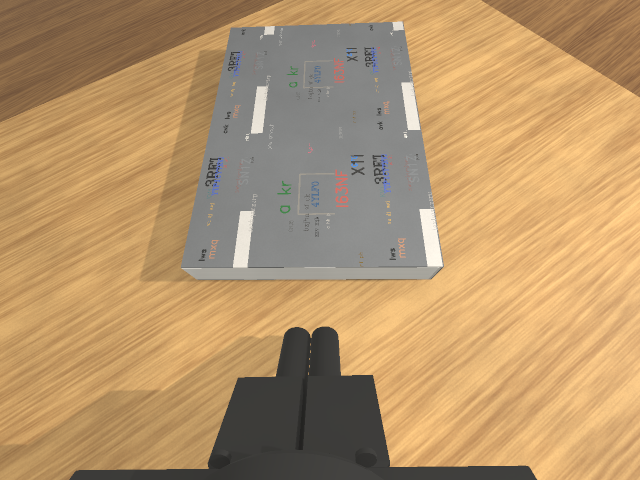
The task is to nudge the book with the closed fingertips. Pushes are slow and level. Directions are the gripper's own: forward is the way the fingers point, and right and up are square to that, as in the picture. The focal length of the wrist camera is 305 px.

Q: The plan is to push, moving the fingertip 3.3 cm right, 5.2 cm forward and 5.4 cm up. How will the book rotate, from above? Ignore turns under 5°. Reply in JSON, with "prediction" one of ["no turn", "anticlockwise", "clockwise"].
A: {"prediction": "anticlockwise"}
